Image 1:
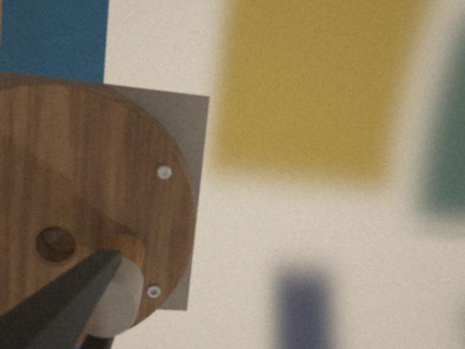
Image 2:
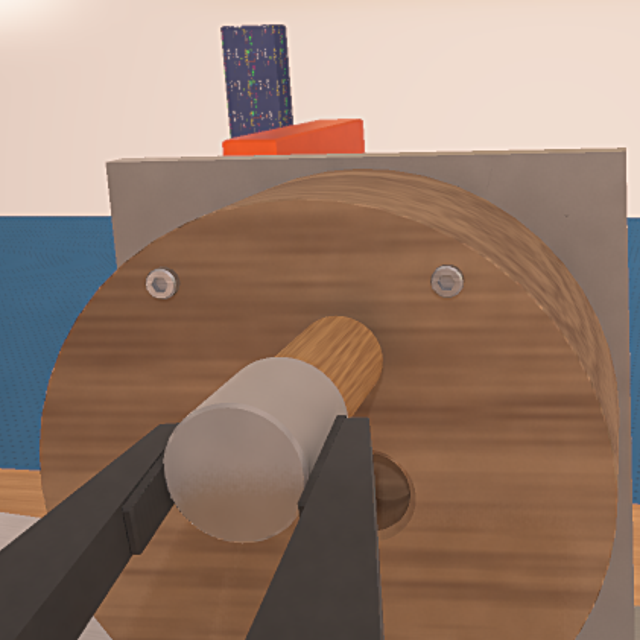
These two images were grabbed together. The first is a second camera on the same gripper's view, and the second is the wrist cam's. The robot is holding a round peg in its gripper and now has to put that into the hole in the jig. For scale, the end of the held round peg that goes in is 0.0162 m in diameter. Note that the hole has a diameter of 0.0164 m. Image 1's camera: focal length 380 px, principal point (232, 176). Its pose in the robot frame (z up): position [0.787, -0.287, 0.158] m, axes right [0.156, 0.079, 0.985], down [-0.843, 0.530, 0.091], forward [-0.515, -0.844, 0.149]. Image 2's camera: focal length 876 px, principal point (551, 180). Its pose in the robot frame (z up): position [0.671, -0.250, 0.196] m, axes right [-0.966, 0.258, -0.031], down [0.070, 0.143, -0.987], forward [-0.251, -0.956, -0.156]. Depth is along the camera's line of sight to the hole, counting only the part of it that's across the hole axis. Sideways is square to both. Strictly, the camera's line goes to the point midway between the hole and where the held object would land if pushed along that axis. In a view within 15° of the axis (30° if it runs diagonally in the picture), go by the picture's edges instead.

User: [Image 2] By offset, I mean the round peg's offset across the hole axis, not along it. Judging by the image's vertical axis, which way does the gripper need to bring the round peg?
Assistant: Down

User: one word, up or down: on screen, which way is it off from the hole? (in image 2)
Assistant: up

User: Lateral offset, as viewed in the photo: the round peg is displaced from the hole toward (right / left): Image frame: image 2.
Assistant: Left

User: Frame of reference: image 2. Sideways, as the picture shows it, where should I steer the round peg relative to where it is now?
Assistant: Further right
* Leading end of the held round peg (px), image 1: (125, 252)
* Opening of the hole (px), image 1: (54, 246)
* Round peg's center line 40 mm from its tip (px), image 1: (106, 303)
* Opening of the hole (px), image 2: (366, 495)
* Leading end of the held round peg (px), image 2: (339, 358)
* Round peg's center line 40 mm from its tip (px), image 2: (245, 462)
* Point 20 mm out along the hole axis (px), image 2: (332, 555)
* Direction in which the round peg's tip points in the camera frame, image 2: [0.08, -0.16, 0.98]
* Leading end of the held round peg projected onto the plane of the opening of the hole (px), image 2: (348, 348)
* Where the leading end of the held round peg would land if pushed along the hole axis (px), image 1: (127, 247)
